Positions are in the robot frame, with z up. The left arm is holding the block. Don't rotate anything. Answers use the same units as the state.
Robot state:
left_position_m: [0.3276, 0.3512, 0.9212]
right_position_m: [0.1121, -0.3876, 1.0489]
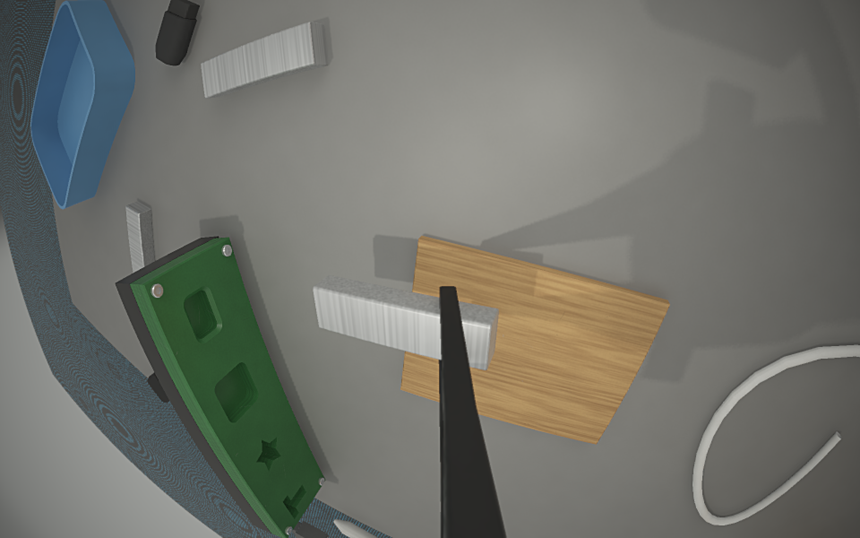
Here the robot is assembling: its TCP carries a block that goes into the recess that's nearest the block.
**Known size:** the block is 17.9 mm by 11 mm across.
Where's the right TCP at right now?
[0.1121, -0.3876, 1.0489]

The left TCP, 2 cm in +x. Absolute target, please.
[0.3476, 0.3512, 0.9212]
